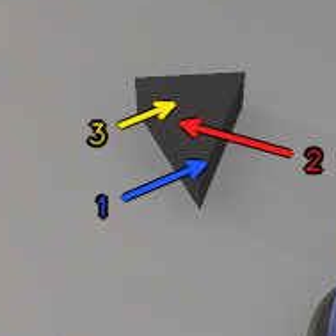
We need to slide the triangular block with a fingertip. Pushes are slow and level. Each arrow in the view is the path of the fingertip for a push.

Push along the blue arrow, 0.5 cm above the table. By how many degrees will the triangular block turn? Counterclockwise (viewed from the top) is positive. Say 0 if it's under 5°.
32
